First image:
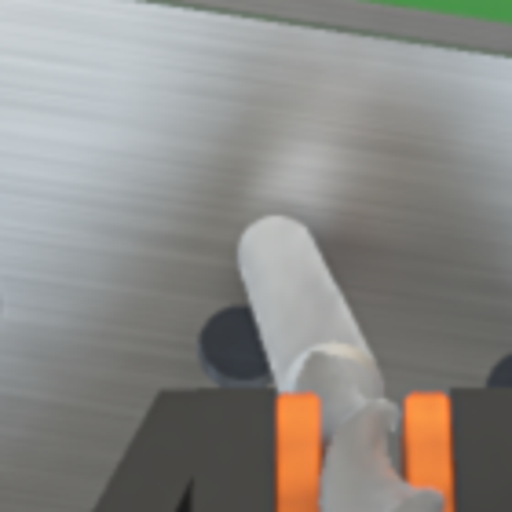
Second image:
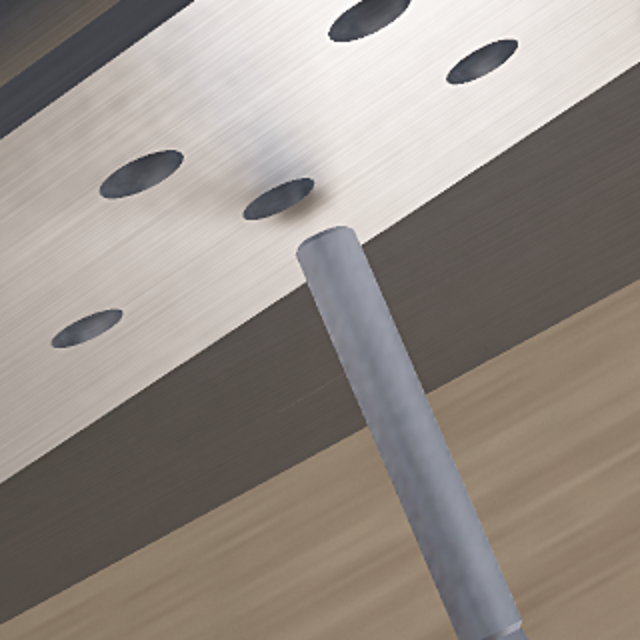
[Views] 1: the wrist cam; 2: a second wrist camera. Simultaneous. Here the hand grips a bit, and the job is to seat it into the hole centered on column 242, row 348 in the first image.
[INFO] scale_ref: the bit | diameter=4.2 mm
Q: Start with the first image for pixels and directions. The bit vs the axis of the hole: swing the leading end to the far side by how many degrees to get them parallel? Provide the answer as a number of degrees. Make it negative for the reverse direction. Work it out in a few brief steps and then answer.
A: Leading end at (275, 252)
30 mm back along its center line: (339, 408)
If it were straight, that would be at (263, 435)
The difference has a component of 32.2 px to the near side
At about 24.48 px/mm, that's 32.2 / 24.48 = 1.3 mm
Its back end leans asin(1.3 / 30) = 2° that way, so its leading end points to the far side
So: -2
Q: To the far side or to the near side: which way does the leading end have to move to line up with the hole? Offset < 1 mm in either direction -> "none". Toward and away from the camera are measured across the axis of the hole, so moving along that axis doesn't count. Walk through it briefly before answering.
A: The first image: leading end at (275, 252), hole at (242, 348)
The second image: leading end at (322, 236), hole at (278, 199)
Let g be the gap along the axis, d the offset away from the first image's camera, and s the offset to the right in the first image
s ≈ 1.3 mm
In the first image it looks -5.3 mm out along the axis: 0.28 g + 0.96 d - 0.02 s = -5.3
In the second image it looks 3.5 mm out along the axis: 0.95 g - 0.28 d + 0.14 s = 3.5
Solving: g = 1.7 mm, d = -6.0 mm
So: far side
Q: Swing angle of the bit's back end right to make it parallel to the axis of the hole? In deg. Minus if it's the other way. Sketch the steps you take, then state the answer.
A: Leading end at (275, 252)
30 mm back along its center line: (339, 408)
If it were straight, that would be at (263, 435)
The difference has a component of 73.0 px right
At about 25.36 px/mm, that's 73.0 / 25.36 = 2.9 mm
Its back end leans asin(2.9 / 30) = 6° that way, so its leading end points left
So: -6
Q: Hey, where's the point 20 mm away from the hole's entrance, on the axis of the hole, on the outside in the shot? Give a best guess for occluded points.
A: (229, 475)
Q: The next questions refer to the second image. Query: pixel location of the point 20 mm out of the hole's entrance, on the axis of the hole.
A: (422, 480)
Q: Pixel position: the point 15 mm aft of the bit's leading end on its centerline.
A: (412, 446)
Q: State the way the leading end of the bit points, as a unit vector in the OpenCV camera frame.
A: [-0.41, -0.89, 0.22]
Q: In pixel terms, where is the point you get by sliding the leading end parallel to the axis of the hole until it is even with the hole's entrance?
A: (311, 214)
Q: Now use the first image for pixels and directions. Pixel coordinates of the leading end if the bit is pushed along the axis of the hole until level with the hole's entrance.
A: (276, 245)
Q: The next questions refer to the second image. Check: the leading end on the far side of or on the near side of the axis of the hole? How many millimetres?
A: far side, 6.0 mm
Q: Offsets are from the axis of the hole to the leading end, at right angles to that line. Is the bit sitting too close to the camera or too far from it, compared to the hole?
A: Too far
